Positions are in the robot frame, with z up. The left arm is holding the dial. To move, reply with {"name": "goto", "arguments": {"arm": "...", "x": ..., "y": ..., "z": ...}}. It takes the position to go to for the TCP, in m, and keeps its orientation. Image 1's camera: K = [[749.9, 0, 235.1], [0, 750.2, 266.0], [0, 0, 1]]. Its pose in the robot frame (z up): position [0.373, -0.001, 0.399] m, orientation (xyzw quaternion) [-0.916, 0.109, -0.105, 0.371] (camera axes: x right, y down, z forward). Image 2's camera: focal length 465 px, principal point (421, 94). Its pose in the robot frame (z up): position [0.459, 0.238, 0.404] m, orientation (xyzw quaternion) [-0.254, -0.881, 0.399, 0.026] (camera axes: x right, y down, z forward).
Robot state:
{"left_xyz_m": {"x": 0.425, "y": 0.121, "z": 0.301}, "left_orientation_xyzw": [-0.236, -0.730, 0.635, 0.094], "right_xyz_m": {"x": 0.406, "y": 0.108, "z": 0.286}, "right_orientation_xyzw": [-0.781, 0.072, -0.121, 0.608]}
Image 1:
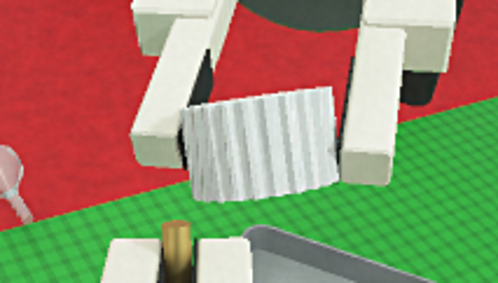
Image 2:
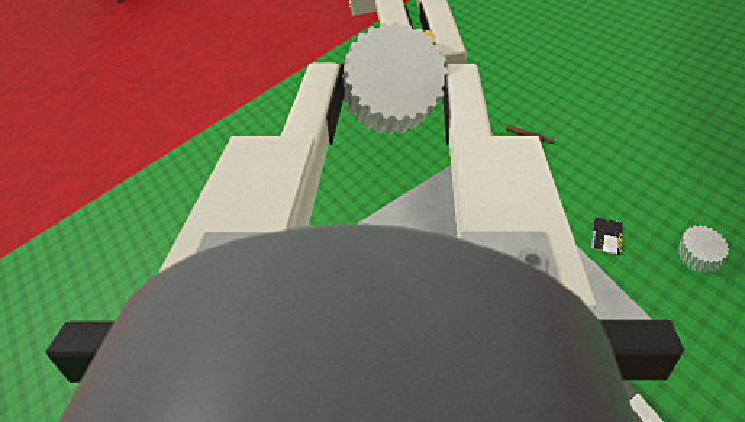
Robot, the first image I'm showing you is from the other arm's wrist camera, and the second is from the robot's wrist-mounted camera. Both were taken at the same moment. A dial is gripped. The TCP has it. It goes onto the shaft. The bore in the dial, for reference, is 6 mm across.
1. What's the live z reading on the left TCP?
0.301 m
